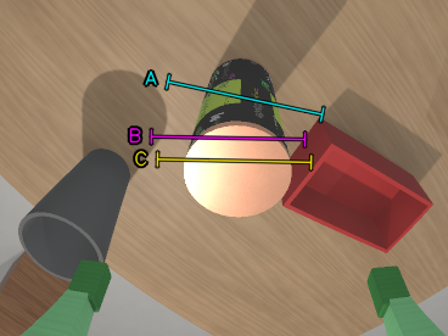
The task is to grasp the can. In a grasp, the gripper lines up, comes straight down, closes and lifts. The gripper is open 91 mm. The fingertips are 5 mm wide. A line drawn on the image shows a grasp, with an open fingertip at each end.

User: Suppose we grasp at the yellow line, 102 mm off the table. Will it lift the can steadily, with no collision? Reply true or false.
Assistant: true
